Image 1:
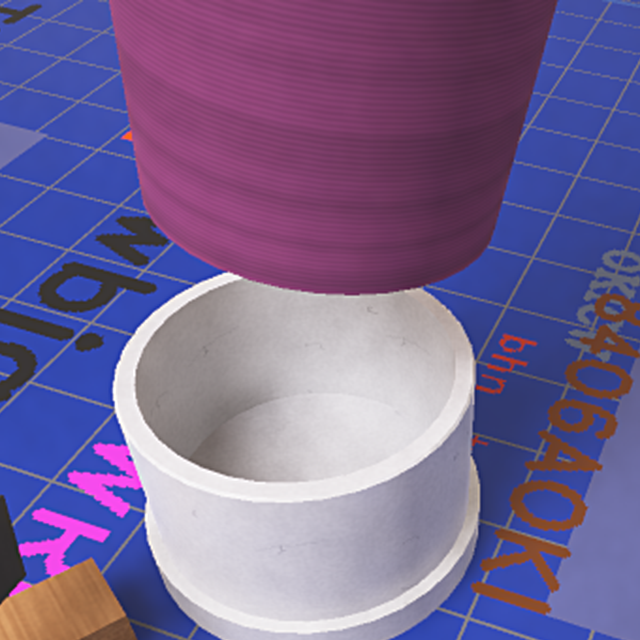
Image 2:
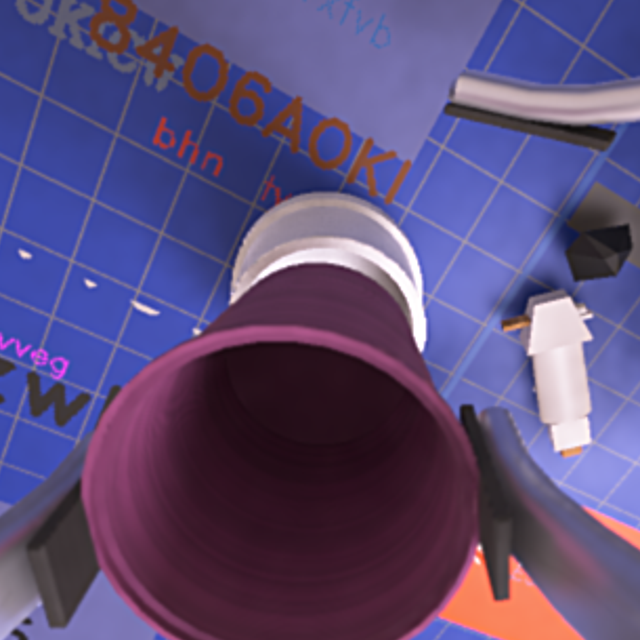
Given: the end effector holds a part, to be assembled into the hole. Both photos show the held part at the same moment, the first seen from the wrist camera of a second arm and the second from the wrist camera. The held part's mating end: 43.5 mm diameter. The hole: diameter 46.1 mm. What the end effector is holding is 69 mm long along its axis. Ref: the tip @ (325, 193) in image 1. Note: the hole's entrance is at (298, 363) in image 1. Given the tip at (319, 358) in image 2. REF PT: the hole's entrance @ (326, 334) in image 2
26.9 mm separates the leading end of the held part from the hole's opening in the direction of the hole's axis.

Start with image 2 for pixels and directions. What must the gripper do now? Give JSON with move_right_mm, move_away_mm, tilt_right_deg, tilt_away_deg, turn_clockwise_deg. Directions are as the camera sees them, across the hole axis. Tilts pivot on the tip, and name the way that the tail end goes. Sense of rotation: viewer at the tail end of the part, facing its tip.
{"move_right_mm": 1.6, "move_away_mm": 6.0, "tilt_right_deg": 3, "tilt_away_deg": 8, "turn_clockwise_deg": 0}
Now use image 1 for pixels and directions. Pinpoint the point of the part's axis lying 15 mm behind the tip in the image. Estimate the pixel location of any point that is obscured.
(331, 73)
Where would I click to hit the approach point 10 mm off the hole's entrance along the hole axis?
(291, 309)
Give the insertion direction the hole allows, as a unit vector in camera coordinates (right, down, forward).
[-0.05, 0.66, 0.75]
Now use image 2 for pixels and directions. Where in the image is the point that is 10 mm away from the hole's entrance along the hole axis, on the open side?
(326, 351)
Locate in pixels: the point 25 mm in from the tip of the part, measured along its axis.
(310, 399)
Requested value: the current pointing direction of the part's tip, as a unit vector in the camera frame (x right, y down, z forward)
[-0.03, -0.39, 0.92]
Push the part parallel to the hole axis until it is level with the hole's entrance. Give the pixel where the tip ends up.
(321, 312)
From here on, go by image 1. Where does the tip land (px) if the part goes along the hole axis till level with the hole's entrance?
(340, 355)
